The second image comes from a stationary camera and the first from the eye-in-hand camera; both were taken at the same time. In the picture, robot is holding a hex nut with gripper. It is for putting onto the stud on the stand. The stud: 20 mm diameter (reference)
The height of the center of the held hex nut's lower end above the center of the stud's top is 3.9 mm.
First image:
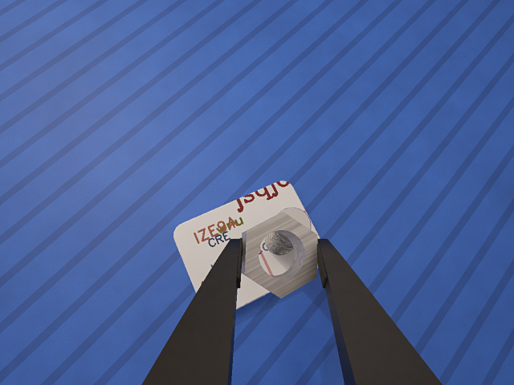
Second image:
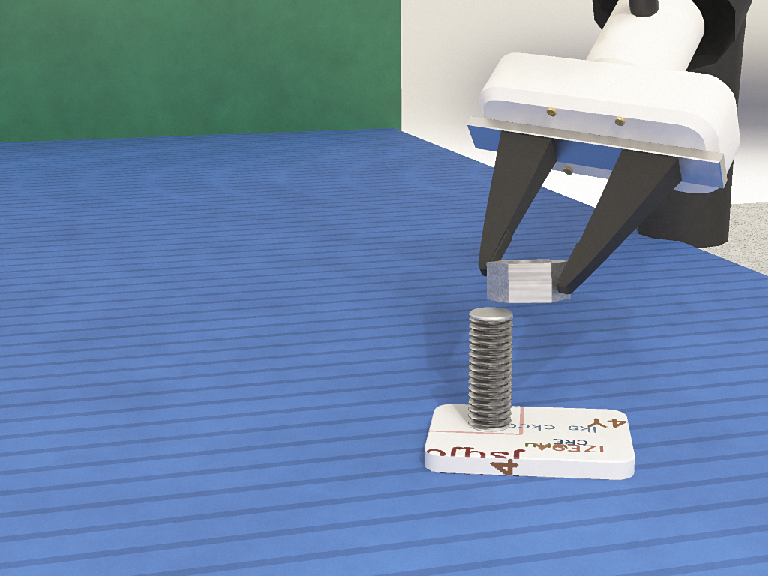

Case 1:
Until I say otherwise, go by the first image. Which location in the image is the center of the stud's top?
(293, 224)
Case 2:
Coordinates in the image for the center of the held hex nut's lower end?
(273, 253)
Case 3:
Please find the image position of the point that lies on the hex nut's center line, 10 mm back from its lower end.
(278, 253)
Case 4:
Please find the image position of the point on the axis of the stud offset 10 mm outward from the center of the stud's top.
(296, 220)
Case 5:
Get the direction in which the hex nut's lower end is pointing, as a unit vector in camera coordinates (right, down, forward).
[-0.17, 0.17, 0.97]
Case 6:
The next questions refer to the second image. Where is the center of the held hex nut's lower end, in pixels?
(528, 299)
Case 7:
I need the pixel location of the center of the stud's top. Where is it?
(490, 312)
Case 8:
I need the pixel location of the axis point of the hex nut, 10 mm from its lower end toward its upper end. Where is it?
(528, 277)
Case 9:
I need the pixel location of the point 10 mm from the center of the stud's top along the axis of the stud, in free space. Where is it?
(491, 290)
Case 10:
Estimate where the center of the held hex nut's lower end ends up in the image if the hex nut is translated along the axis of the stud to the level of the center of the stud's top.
(528, 308)
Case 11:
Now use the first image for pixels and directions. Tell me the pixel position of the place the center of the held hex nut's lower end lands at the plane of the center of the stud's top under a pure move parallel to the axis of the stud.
(272, 254)
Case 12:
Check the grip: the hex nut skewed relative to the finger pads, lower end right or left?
Left
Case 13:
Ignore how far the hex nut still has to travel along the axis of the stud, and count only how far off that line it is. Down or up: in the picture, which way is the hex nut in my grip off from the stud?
down
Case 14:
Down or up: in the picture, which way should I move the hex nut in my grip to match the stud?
up
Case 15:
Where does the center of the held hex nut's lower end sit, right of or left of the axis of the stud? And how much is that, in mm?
10.8 mm left
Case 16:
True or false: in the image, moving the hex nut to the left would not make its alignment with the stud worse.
False
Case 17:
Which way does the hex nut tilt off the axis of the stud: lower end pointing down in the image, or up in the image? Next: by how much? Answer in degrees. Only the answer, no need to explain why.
7° up
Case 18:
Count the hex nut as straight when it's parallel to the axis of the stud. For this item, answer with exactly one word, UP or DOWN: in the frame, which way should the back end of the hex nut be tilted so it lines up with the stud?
UP
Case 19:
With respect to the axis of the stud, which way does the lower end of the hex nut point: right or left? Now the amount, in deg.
6° left
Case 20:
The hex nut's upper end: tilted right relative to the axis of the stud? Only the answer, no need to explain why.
Yes
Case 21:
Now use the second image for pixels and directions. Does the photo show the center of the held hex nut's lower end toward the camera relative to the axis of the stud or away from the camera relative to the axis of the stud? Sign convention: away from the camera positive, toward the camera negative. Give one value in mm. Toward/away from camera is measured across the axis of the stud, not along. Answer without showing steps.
+8.7
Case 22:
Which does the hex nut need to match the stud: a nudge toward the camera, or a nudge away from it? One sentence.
It needs a nudge toward the camera.
